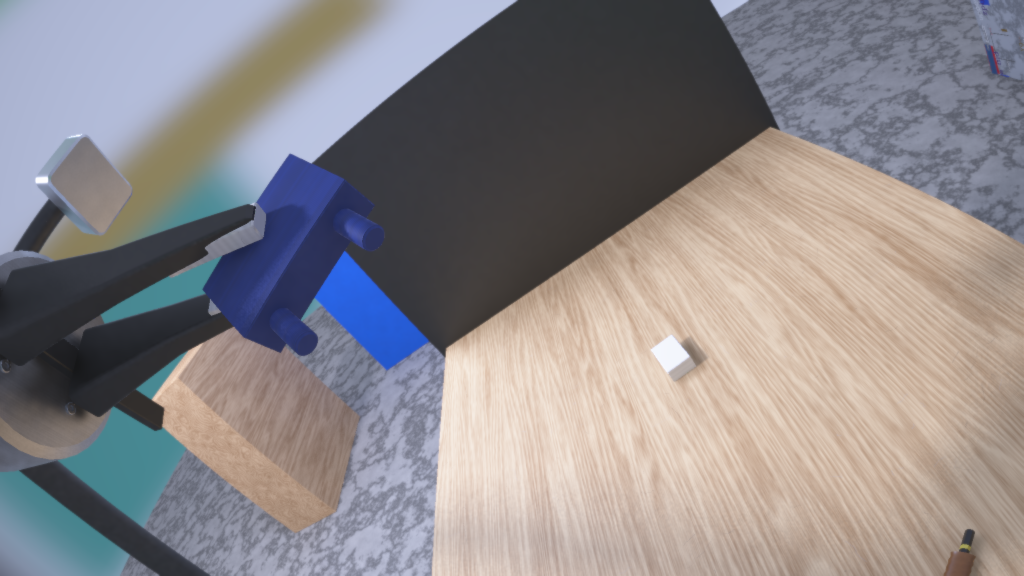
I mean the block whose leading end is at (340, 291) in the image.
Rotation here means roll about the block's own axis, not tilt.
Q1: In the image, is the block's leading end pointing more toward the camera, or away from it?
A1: Toward
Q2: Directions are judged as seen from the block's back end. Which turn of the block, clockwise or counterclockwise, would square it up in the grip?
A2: Counterclockwise
